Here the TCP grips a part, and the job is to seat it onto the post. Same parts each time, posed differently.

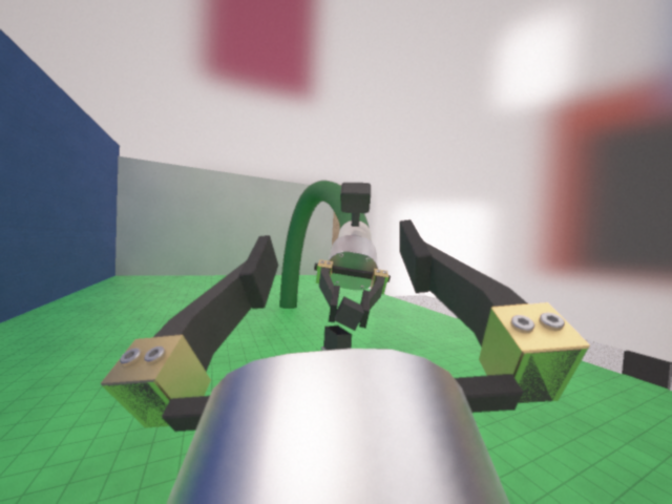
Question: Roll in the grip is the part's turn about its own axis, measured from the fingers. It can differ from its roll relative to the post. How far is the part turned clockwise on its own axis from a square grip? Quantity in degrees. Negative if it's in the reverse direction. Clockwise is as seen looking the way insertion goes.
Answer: 0
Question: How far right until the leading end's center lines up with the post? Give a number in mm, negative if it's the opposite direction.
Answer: -6.5
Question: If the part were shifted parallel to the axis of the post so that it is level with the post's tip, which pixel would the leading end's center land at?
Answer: [344, 330]
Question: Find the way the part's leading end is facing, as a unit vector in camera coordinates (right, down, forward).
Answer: [-0.44, 0.90, 0.04]

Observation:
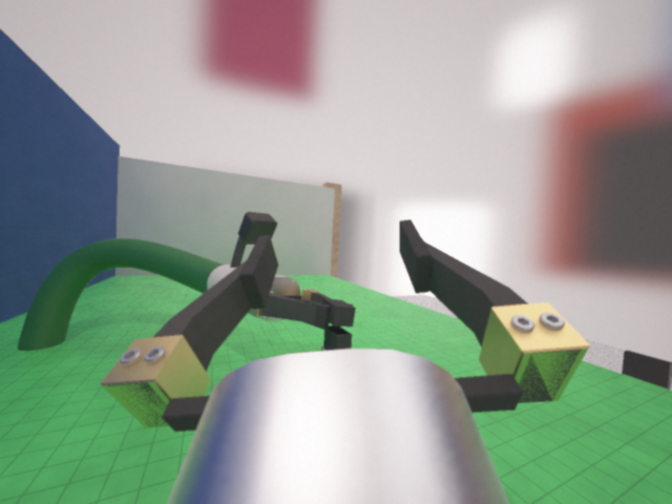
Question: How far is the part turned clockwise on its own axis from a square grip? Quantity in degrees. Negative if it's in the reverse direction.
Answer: 29
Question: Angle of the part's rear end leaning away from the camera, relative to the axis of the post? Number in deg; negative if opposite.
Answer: 3
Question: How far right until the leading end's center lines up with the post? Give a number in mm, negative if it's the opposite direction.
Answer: 2.2
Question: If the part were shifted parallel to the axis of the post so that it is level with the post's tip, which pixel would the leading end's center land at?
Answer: [335, 328]
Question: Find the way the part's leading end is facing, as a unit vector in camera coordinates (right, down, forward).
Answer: [-0.16, 0.99, -0.01]

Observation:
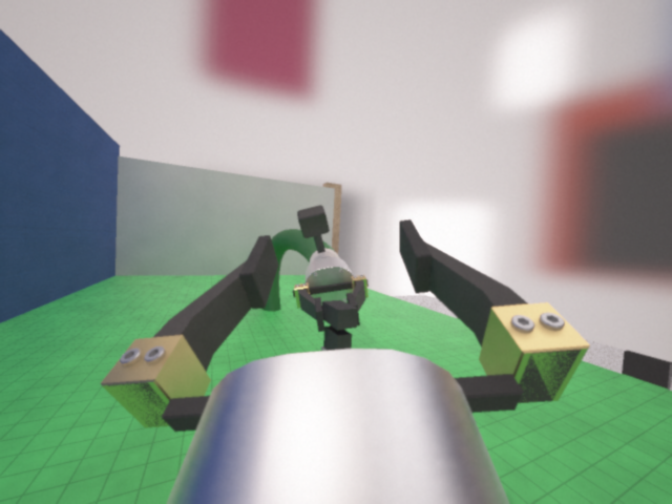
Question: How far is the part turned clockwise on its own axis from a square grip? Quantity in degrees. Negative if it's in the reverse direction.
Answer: -23
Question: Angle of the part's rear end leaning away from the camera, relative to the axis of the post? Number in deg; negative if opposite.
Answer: 0
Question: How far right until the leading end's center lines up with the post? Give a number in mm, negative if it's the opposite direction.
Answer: -0.4
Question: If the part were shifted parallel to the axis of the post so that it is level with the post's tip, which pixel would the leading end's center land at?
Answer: [338, 330]
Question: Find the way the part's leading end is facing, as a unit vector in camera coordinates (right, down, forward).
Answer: [-0.05, 1.00, 0.04]
